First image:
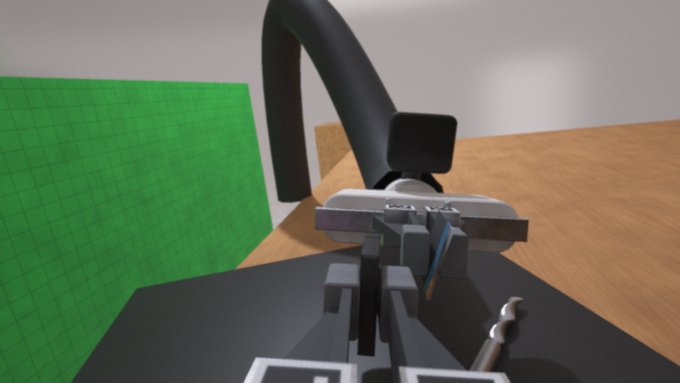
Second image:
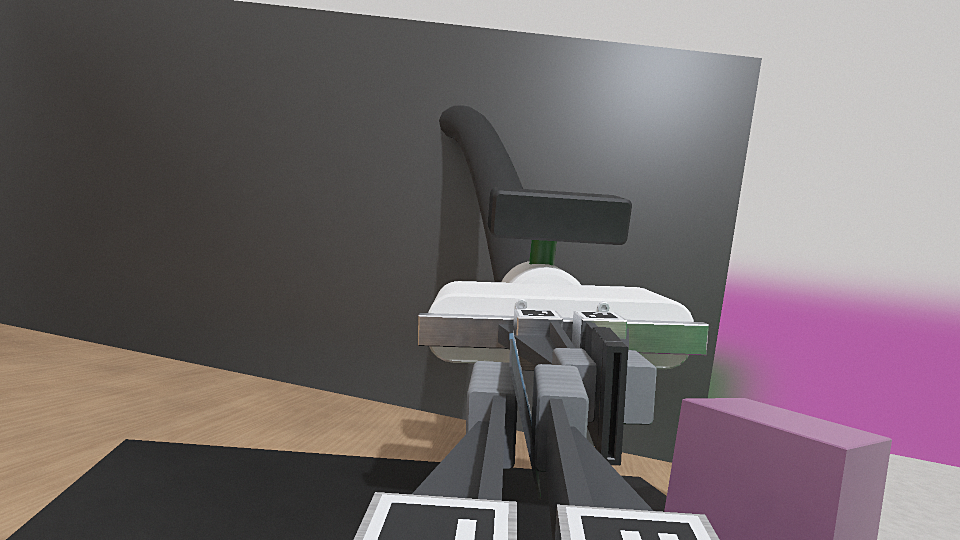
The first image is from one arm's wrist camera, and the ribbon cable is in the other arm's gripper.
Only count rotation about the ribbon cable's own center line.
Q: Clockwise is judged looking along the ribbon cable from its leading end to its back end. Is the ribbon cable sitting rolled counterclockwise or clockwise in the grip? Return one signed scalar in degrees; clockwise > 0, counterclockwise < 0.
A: 14

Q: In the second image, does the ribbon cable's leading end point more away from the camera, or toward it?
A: Away
